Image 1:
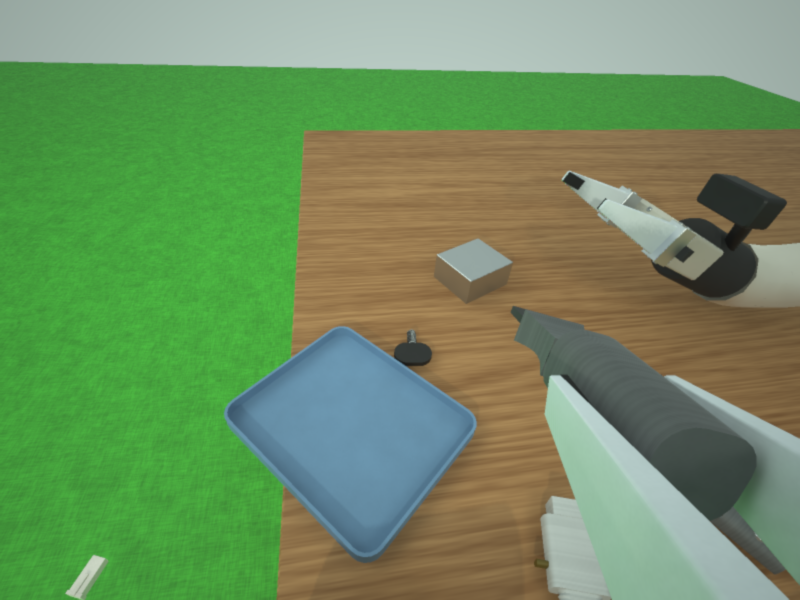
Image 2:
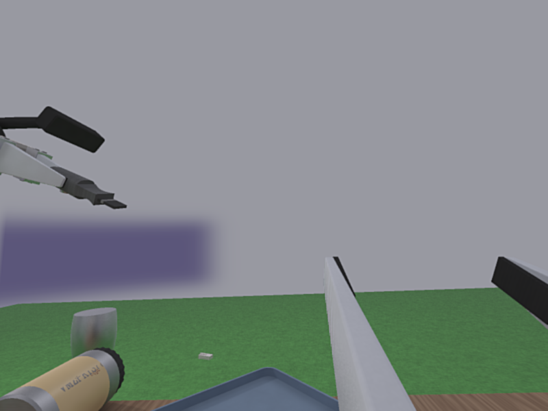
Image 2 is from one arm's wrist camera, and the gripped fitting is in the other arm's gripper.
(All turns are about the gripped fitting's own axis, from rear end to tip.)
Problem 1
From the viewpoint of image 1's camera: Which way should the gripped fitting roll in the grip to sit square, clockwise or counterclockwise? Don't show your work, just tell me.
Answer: counterclockwise
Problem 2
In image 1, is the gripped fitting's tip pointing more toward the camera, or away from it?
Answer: away
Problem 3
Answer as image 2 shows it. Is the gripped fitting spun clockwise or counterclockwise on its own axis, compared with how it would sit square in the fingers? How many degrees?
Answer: 16 deg counterclockwise
